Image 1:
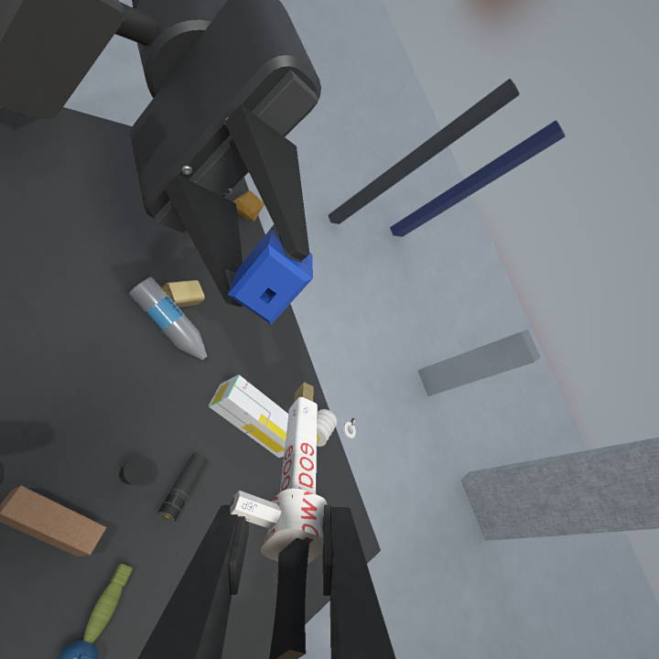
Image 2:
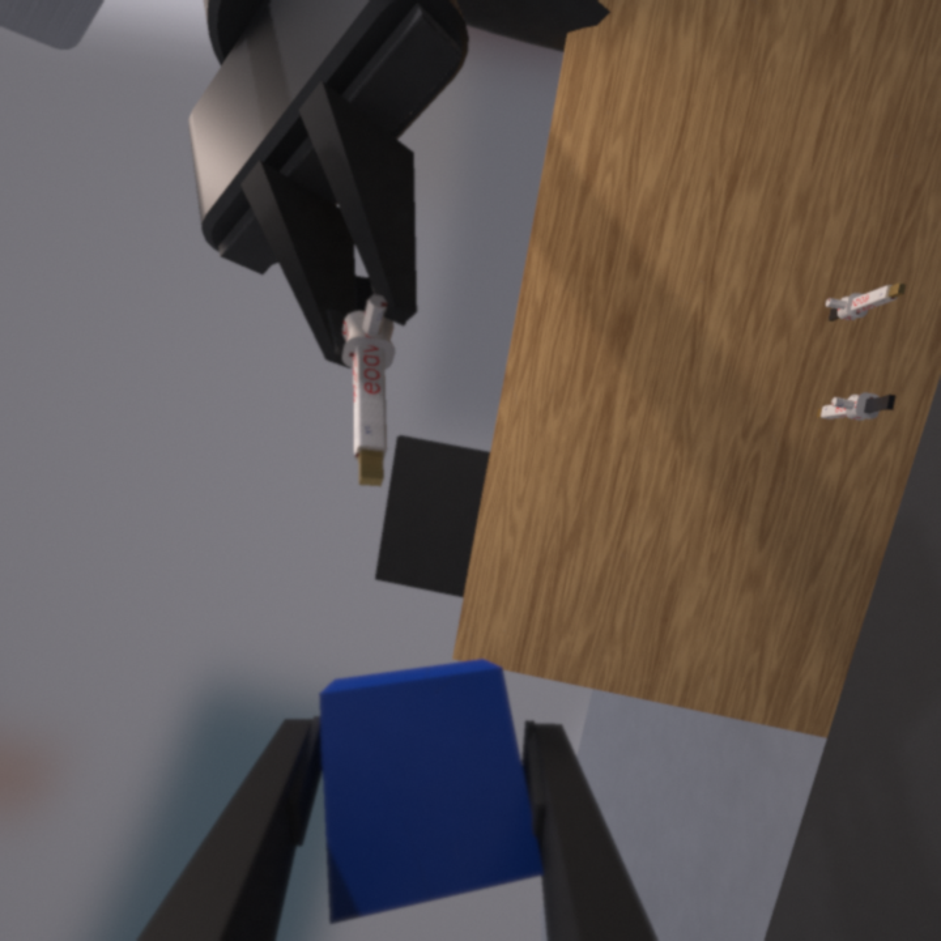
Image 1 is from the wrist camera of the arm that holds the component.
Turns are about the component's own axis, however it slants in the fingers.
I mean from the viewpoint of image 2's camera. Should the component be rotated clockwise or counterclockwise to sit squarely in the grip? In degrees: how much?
30.1° clockwise
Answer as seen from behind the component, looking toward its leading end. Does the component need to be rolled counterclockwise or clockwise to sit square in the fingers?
counterclockwise
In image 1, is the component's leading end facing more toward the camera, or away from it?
away
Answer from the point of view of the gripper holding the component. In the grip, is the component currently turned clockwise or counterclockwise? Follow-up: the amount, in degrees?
30.1° clockwise
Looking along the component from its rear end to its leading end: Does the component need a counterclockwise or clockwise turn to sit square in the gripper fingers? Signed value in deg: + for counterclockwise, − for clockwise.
30.1
